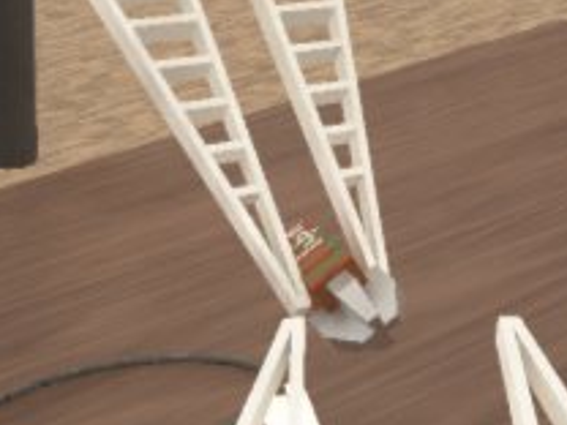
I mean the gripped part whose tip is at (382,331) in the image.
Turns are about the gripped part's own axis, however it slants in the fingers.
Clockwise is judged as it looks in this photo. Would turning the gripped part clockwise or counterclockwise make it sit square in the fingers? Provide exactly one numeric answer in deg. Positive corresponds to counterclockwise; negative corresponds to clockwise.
-31

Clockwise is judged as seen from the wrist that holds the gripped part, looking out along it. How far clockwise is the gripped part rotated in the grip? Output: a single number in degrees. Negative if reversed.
31

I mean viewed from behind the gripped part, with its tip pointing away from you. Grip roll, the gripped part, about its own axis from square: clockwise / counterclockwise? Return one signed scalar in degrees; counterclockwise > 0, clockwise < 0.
-31
